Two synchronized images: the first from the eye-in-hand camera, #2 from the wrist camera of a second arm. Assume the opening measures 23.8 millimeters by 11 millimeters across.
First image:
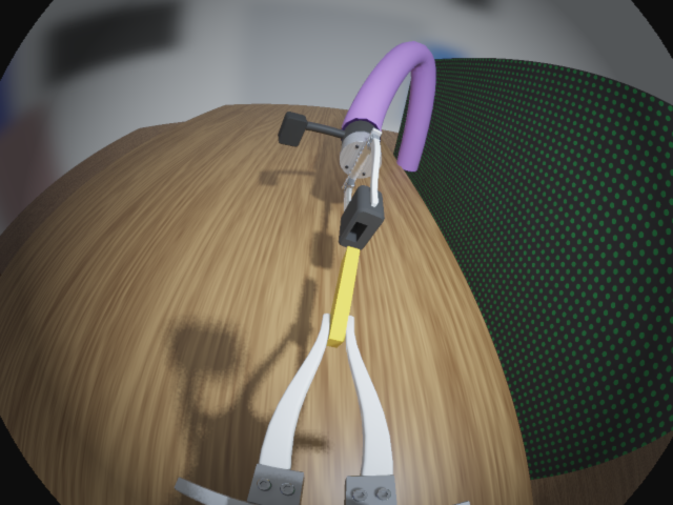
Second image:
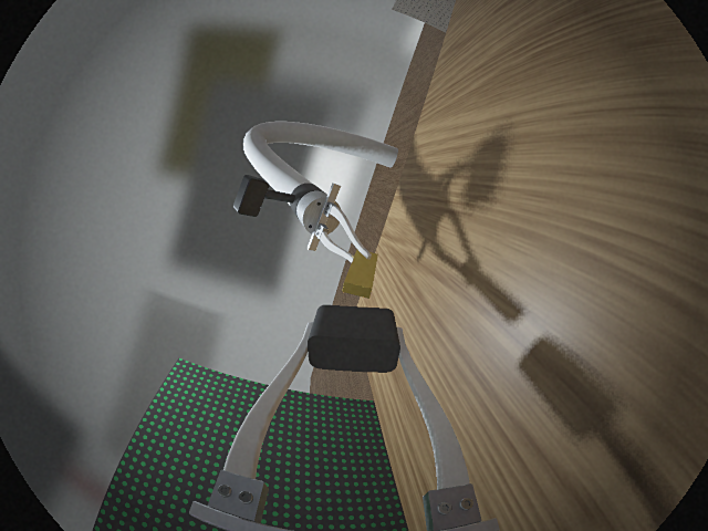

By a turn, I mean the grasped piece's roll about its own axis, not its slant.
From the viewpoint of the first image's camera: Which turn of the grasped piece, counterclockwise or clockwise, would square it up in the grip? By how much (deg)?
11 degrees counterclockwise
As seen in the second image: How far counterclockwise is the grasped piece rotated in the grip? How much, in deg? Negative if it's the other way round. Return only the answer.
11
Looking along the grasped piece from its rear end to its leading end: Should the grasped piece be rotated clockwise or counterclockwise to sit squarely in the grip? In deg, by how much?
11 degrees counterclockwise
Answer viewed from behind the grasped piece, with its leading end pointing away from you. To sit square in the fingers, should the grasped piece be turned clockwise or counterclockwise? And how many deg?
11 degrees counterclockwise
